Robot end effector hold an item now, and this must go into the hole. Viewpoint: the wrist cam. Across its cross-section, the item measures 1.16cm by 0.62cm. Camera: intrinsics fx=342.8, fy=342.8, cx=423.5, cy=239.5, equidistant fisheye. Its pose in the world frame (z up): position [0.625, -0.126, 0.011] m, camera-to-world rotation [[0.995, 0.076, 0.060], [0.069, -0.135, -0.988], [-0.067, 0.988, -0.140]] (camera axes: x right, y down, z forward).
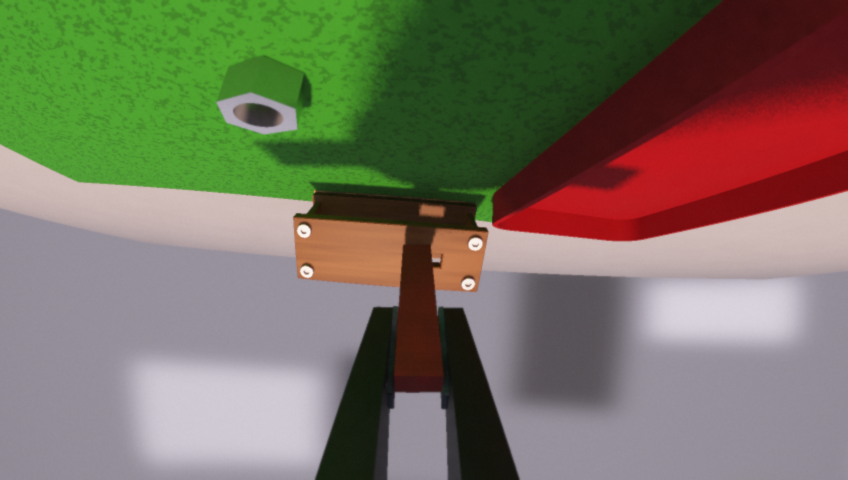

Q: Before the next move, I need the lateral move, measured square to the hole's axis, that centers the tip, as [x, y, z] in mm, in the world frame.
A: [5.6, -3.8, 5.9]

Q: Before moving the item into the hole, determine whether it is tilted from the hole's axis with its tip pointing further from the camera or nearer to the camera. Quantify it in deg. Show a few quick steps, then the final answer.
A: Tip at (416, 251)
50 mm back along its center line: (417, 326)
If it were straight, that would be at (417, 327)
The difference has a component of 1.4 px nearer to the camera
At about 2.6 px/mm, that's 1.4 / 2.6 = 0.5 mm
Its rear end leans asin(0.5 / 50) = 1° that way, so its tip points further from the camera
Answer: 1° further

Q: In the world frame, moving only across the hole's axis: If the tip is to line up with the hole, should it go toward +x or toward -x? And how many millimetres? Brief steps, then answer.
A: Move to the right ≈ 4.7 mm, along [0.99, 0.07, -0.11]
Move further from the camera ≈ 7.7 mm, along [0.13, -0.54, 0.83]
x: 4.7 × 0.99 + 7.7 × 0.13 = 5.7 mm
Answer: 5.7 mm +x

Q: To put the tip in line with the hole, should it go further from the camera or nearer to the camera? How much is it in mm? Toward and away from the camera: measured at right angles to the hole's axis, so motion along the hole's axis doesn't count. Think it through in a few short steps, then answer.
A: Tip at (416, 251), hole at (428, 260)
Gap along the axis ≈ 5.7 mm
Pushed straight in, it lands at (416, 245)
Its miss has a component of 15.6 px nearer to the camera
Scale that way ≈ 2.02 px/mm
Offset = 15.6 / 2.02 = 7.7 mm
Answer: 7.7 mm further

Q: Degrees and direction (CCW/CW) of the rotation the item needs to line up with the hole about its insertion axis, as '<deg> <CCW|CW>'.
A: 5 CW

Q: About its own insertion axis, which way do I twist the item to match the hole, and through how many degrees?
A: Clockwise, through 5 degrees.

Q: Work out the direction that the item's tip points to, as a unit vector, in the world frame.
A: [0.00, -0.85, -0.53]
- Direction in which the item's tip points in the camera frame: [-0.02, -0.41, 0.91]
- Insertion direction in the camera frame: [-0.02, -0.42, 0.91]
